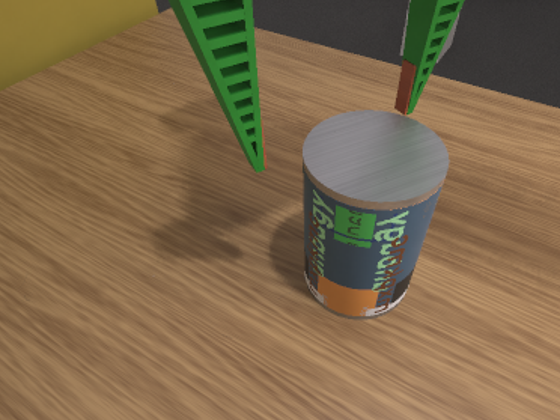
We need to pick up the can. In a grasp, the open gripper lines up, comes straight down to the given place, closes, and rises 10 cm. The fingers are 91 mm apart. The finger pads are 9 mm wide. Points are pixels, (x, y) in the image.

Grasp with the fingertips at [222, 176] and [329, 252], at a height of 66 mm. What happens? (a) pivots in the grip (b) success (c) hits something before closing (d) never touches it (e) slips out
c
